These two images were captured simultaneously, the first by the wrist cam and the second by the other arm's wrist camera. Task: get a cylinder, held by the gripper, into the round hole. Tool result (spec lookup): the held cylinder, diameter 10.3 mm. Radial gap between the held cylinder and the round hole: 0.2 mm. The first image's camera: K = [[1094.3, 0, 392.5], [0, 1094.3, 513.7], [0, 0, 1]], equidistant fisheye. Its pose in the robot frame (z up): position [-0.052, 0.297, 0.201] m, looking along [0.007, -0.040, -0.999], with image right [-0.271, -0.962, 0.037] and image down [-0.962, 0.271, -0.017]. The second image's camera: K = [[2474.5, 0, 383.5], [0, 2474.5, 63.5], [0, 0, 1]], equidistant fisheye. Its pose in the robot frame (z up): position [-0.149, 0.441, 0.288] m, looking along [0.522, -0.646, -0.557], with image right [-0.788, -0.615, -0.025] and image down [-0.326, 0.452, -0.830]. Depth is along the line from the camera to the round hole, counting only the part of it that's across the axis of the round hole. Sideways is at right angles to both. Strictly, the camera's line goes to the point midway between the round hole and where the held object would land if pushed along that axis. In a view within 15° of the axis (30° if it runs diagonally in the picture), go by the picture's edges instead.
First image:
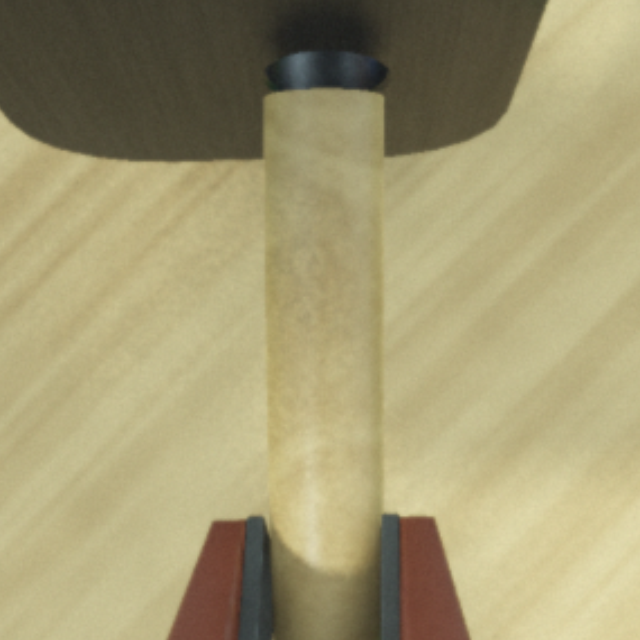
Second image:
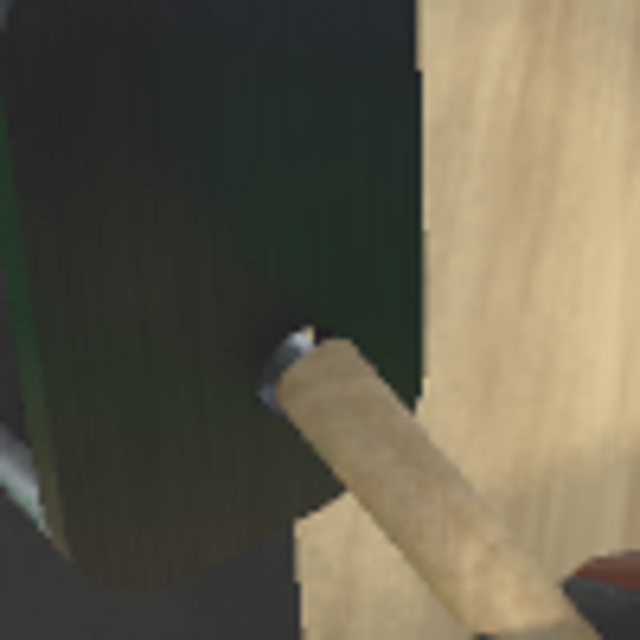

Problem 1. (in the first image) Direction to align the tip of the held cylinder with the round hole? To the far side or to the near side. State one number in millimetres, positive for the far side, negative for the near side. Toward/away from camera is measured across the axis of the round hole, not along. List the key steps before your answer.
The first image: leading end at [324, 97], round hole at [326, 77]
The second image: leading end at [314, 372], round hole at [301, 372]
Let g be the gap along the axis, d the offset away from the first image's camera, and s the offset to the right in the first image
s ≈ -0.2 mm
In the first image it looks 1.7 mm out along the axis: 0.91 g + 0.4 d = 1.7
In the second image it looks -0.9 mm across the axis (down is positive): 0.55 d - 0.83 s = -0.9
Solving: g = 2.7 mm, d = -1.9 mm
Answer: 1.9
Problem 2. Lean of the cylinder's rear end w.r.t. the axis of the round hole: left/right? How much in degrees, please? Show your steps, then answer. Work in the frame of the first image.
Leading end at [324, 97]
30 mm back along its center line: [325, 438]
If it were straight, that would be at [323, 442]
The difference has a component of 2.2 px right
At about 11.77 px/mm, that's 2.2 / 11.77 = 0.2 mm
Its rear end leans asin(0.2 / 30) = 0° that way
Answer: 0 deg
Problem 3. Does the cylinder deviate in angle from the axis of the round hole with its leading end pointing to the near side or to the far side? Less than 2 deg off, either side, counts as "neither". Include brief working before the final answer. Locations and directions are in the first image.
If it were straight, the cylinder would be seen about 67° from end-on
It's seen about 82° from end-on
Its rear end leans 82 - 67 = 15° to the far side, so its leading end points to the near side
Answer: Near side
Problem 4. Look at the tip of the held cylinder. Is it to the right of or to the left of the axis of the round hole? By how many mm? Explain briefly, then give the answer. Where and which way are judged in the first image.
Leading end at [324, 97], round hole at [326, 77]
Gap along the axis ≈ 2.7 mm
Pushed straight in, it lands at [324, 69]
Its miss has a component of 2.6 px left
Scale that way ≈ 11.43 px/mm
Offset = 2.6 / 11.43 = 0.2 mm
Answer: 0.2 mm left
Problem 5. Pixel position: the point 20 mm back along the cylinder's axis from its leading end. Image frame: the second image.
[423, 504]
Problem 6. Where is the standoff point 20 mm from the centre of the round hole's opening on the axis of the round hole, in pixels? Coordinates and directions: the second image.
[412, 470]
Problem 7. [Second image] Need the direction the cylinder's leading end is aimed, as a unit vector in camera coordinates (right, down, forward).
[-0.58, -0.63, 0.51]
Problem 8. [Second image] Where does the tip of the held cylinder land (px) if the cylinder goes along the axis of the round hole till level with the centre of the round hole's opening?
[299, 359]
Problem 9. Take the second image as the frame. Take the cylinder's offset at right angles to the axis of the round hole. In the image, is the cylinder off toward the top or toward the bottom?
Top
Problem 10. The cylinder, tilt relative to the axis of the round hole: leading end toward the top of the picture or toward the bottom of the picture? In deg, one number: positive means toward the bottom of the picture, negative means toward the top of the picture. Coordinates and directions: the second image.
-8
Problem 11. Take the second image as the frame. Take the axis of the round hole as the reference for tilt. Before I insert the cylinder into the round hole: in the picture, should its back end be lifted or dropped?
Lifted
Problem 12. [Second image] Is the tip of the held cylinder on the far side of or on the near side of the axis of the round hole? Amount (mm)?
1.7 mm to the near side
